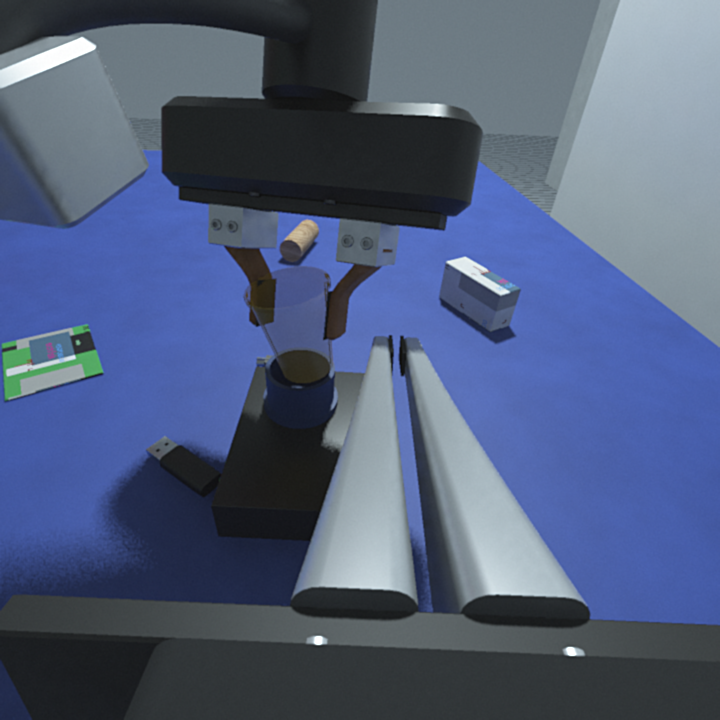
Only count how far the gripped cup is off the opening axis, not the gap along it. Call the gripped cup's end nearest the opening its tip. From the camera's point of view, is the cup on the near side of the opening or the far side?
The near side.
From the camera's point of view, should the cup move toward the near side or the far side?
Toward the far side.
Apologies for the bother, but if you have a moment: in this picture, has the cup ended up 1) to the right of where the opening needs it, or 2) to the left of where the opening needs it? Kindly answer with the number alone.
1
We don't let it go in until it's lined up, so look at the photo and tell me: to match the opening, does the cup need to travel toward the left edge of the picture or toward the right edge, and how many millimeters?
Toward the left edge, 4 mm
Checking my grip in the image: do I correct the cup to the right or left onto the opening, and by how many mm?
Left, 4 mm
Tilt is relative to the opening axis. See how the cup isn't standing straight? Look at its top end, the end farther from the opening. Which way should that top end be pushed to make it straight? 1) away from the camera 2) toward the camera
2
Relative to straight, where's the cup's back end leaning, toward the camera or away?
It's leaning away from the camera.
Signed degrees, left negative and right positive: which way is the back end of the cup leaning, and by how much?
-11°
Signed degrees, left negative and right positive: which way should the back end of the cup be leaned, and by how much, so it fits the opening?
+11°
